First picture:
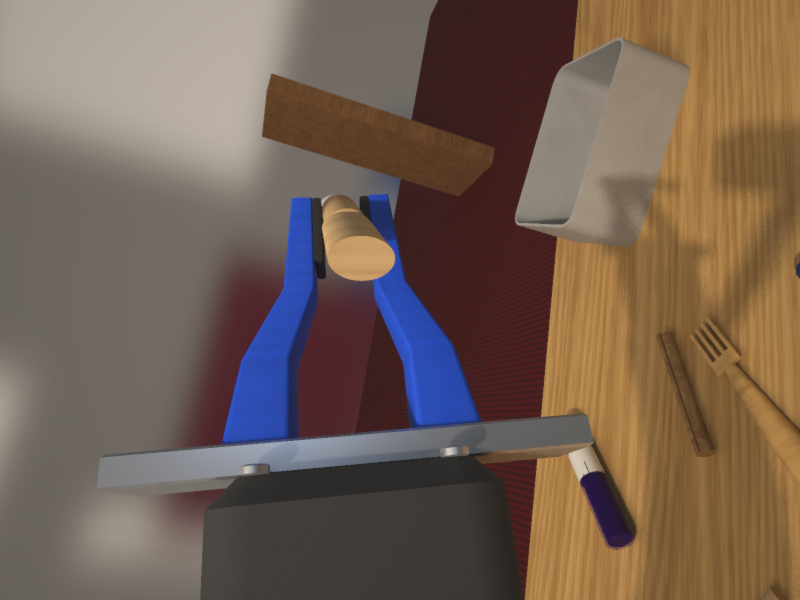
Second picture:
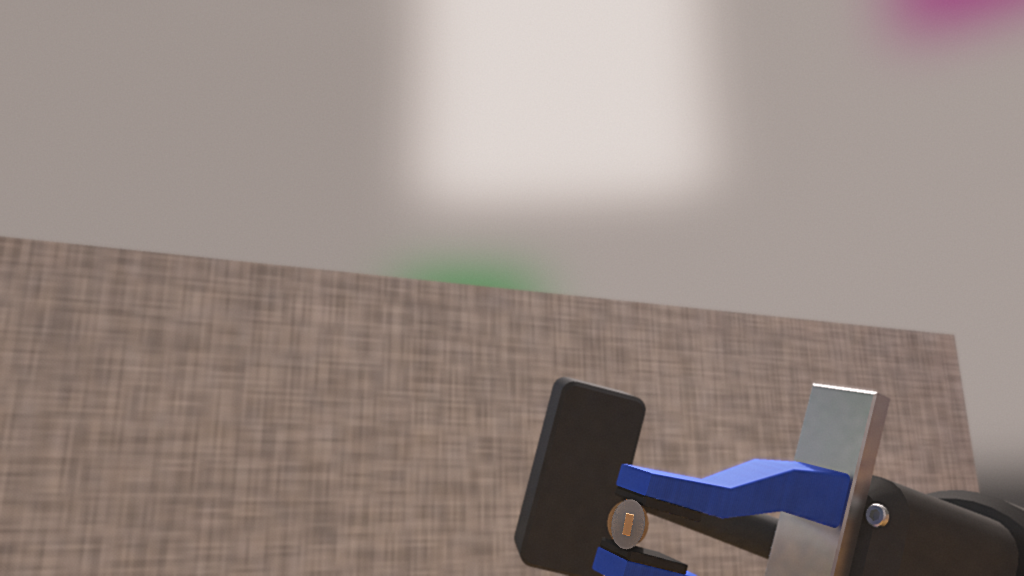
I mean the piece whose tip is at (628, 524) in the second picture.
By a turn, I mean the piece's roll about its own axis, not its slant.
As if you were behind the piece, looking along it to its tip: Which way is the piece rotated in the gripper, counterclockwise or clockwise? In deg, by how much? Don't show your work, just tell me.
5 degrees clockwise
